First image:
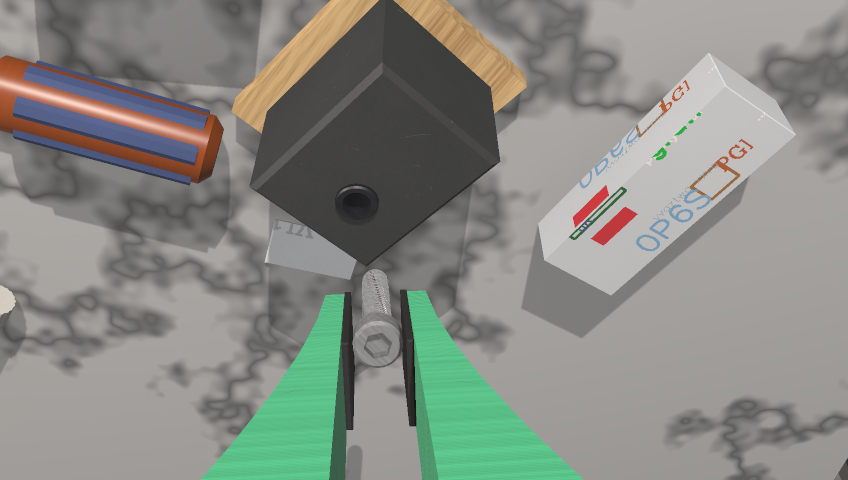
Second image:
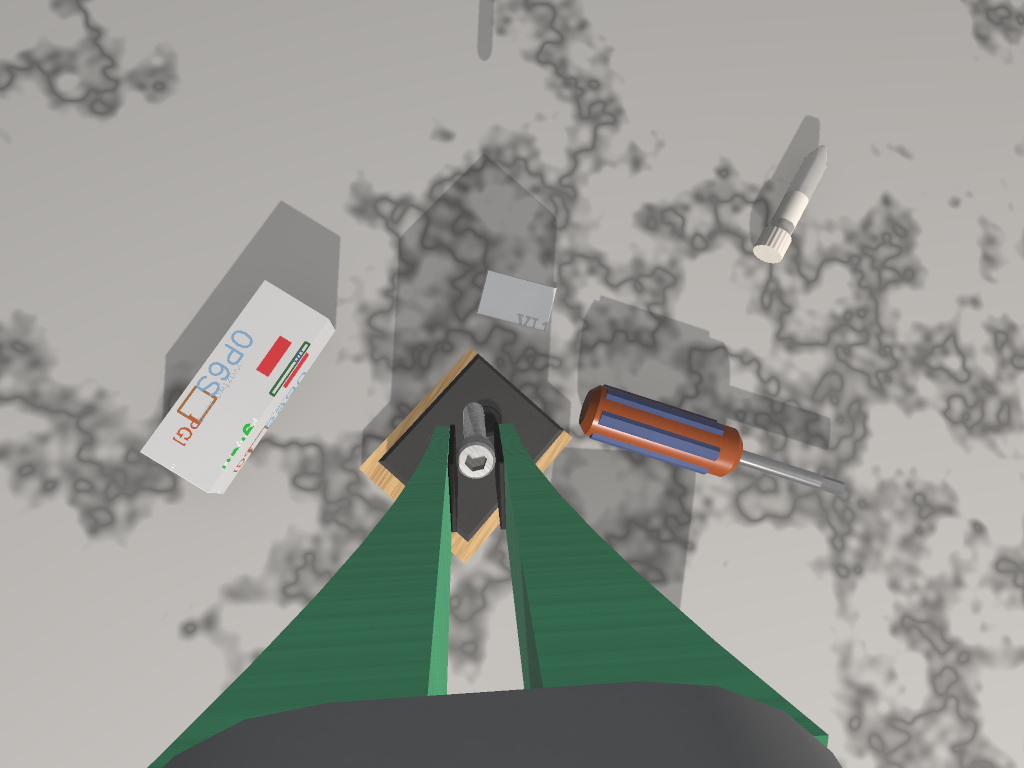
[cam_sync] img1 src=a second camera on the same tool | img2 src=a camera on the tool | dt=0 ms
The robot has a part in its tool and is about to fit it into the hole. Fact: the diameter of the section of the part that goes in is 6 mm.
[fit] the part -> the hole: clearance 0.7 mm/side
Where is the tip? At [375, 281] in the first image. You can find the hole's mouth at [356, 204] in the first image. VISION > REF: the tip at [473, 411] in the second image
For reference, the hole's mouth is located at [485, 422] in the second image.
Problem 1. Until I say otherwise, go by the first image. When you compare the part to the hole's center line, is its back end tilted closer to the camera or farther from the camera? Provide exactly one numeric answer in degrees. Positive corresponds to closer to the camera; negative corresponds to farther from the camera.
26

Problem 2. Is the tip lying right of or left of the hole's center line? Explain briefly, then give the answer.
Tip at [375, 281], hole at [356, 204]
Gap along the axis ≈ 27.5 mm
Pushed straight in, it lands at [378, 204]
Its miss has a component of 22.0 px right
Scale that way ≈ 4.02 px/mm
Offset = 22.0 / 4.02 = 5.5 mm
Final answer: right
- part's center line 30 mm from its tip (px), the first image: [377, 330]
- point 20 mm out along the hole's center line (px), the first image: [352, 258]
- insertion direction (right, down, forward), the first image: [-0.01, -0.66, 0.75]
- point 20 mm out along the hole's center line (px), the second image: [490, 414]
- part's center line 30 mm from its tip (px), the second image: [475, 449]
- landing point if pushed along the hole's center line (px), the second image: [468, 422]
